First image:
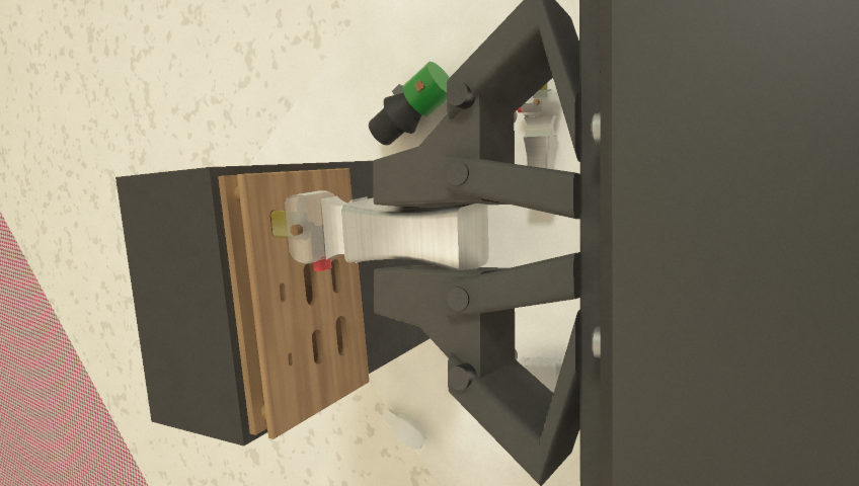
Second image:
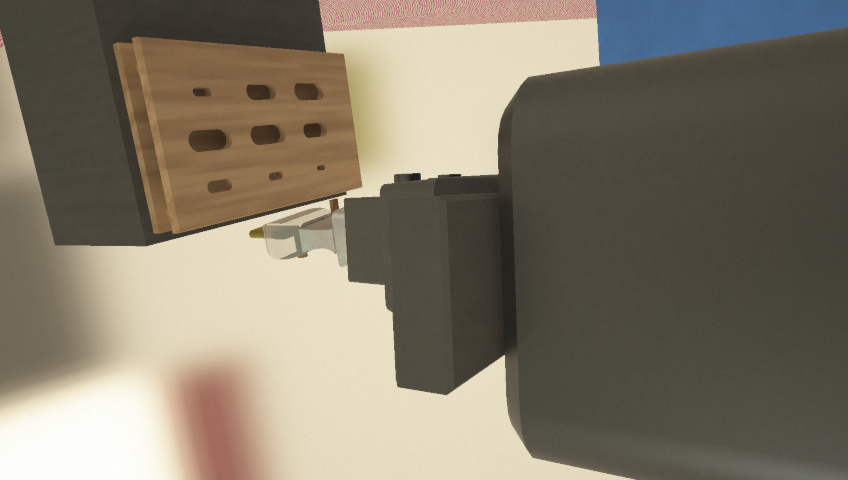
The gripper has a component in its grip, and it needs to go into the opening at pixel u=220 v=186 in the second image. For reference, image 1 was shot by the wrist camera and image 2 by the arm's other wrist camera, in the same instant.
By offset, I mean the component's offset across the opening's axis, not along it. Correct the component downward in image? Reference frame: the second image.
No
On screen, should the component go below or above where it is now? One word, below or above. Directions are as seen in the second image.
above
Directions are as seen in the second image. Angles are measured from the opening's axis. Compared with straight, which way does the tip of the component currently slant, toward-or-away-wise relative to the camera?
Toward the camera
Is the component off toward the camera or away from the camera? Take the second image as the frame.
away from the camera
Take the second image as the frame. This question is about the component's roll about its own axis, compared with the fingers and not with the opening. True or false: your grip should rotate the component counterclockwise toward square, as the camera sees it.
False
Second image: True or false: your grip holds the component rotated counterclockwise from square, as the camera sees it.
True
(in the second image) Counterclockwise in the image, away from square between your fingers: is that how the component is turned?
Yes
